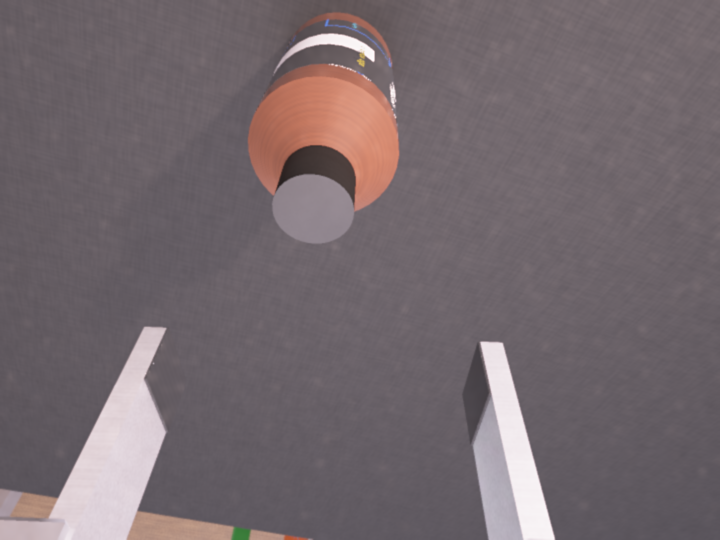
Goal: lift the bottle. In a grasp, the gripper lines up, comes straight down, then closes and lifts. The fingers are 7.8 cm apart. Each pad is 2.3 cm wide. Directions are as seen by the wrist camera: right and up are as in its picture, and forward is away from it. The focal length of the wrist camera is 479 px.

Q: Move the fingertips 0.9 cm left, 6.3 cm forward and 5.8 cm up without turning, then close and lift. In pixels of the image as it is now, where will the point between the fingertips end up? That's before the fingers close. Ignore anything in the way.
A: [313, 186]

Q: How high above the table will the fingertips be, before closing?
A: 11.3 cm

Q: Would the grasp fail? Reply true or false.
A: false

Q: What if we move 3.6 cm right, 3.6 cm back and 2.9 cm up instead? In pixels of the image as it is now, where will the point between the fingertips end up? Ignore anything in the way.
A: [496, 251]

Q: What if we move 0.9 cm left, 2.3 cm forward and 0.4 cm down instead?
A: [302, 360]

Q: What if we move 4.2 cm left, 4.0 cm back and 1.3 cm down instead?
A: [78, 478]

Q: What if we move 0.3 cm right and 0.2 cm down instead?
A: [333, 371]

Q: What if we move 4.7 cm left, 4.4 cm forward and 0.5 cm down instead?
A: [203, 352]

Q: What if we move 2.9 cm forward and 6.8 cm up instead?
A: [330, 139]

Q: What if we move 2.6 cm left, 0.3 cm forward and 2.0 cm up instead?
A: [230, 287]

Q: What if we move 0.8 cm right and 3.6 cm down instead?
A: [353, 495]
